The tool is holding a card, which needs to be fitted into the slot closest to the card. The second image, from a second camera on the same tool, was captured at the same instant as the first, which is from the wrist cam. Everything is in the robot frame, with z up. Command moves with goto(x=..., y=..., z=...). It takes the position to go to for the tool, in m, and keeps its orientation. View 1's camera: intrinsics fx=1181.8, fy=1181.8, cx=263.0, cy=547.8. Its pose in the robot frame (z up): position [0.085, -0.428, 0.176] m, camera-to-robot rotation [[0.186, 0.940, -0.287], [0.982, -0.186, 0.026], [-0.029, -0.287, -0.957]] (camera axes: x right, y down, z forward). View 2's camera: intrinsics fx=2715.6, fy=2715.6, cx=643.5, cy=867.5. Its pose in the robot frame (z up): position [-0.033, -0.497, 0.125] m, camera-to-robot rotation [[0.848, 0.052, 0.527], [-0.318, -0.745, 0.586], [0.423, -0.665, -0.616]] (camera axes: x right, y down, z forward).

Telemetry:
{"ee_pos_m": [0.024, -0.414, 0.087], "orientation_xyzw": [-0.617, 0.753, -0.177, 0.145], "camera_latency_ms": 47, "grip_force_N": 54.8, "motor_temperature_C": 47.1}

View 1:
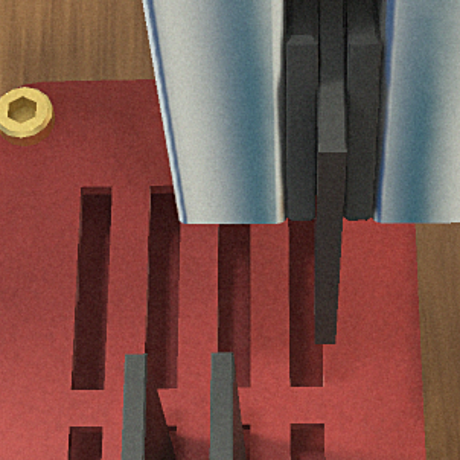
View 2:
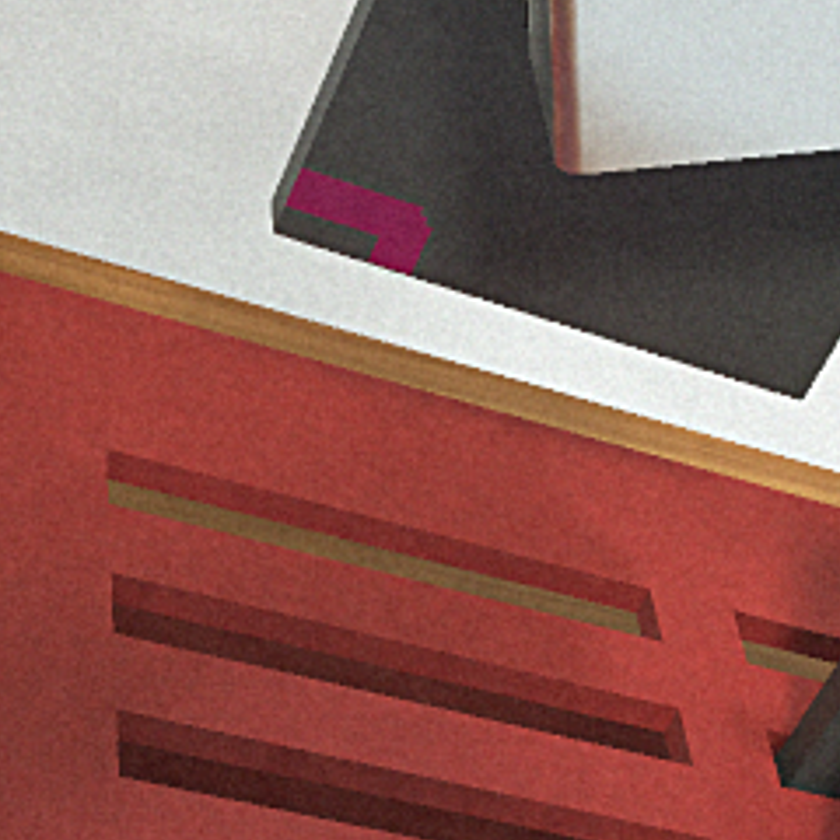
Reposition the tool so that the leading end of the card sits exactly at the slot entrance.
goto(x=0.022, y=-0.415, z=0.075)
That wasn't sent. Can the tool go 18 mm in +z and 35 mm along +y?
goto(x=0.024, y=-0.379, z=0.105)
